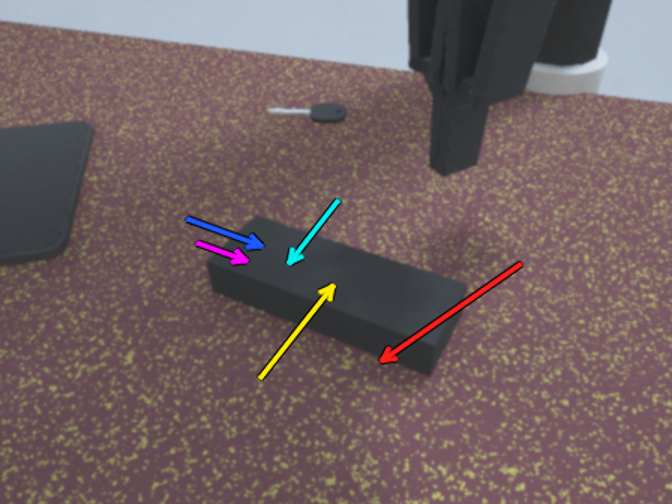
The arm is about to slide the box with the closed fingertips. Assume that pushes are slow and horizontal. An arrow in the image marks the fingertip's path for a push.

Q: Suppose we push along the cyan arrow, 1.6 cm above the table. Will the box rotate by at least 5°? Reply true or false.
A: true
